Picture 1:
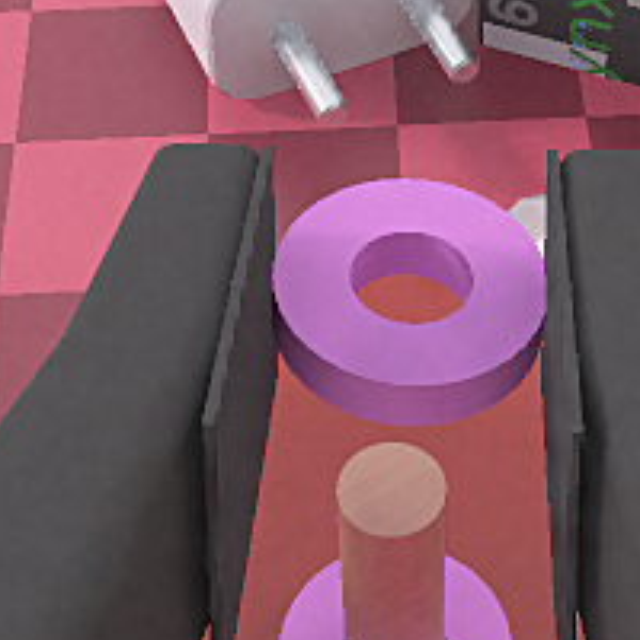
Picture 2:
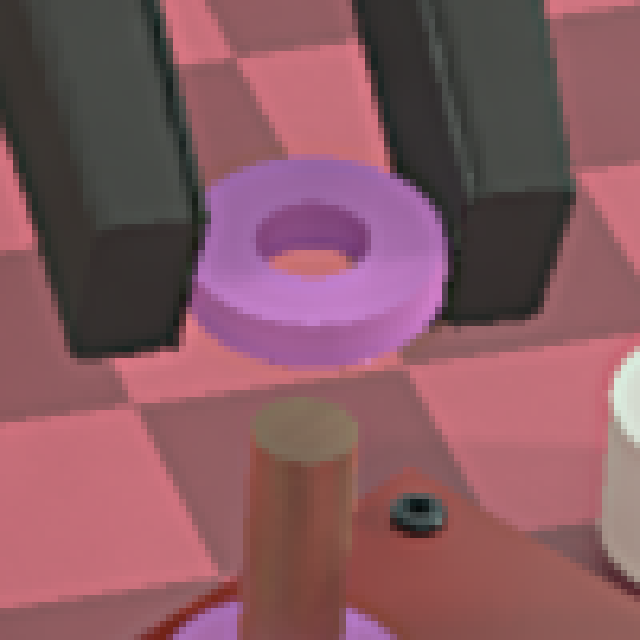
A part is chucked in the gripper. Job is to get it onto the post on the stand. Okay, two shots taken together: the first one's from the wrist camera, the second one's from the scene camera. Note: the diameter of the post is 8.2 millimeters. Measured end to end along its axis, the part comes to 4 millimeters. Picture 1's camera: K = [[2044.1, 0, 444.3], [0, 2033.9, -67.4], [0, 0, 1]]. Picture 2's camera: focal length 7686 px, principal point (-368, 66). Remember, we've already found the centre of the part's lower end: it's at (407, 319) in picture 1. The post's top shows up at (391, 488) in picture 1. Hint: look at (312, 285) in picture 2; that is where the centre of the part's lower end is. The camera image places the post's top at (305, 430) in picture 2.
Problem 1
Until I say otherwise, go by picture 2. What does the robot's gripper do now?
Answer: Swing the part's back end 3° right and 5° away from the camera, pivoting on its leading end. Move the part 4 mm away from the camera. Then slide it straight on.
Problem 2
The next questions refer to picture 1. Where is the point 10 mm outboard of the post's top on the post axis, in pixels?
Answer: (389, 410)
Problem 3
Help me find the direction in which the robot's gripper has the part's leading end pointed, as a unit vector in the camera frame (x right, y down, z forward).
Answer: [-0.07, 0.79, 0.61]
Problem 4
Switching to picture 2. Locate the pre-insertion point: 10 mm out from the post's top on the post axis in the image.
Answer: (312, 322)
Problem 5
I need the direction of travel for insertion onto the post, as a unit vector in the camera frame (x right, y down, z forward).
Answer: [-0.01, 0.83, 0.56]
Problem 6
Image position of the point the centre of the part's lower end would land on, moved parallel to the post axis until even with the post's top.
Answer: (299, 459)
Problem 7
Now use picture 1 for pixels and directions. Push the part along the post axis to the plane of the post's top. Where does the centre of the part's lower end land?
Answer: (409, 449)
